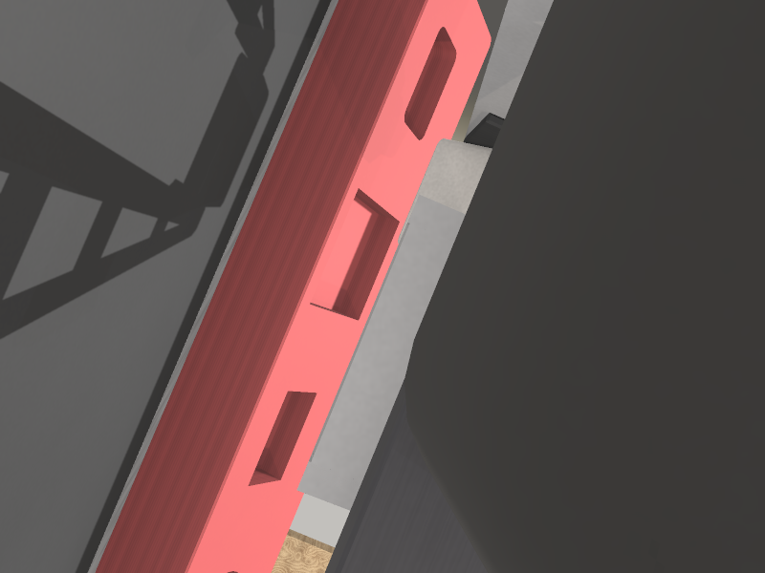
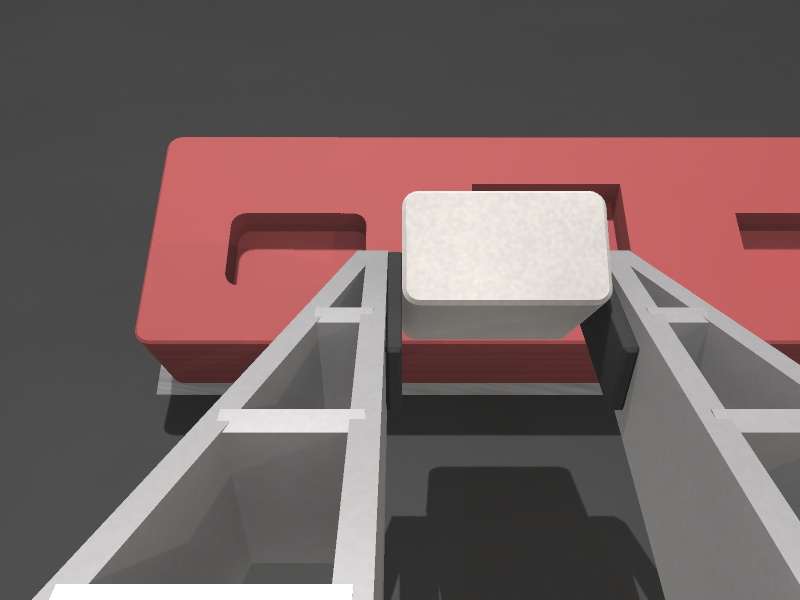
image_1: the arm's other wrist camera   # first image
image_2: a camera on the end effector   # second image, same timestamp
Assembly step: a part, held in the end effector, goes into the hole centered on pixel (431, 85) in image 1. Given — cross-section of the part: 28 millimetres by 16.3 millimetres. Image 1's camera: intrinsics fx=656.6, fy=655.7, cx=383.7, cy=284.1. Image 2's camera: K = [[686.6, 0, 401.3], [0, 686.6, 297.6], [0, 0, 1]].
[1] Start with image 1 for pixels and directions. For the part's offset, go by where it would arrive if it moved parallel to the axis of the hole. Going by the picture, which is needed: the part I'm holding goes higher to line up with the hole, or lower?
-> higher
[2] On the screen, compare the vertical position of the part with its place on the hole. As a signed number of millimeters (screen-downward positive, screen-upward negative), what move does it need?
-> -28.7 mm
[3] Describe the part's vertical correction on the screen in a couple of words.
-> Move it up
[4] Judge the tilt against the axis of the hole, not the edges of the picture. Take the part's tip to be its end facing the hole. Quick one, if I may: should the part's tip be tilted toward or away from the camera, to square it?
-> Toward
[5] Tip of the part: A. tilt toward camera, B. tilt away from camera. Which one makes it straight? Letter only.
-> A
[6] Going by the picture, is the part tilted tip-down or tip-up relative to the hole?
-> tip-down
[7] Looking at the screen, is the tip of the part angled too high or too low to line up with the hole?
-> Too low
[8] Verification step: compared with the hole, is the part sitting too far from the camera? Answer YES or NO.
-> NO
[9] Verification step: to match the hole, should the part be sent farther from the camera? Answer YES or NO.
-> YES
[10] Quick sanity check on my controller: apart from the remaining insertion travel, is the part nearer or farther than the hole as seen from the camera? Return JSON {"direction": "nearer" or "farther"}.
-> {"direction": "nearer"}
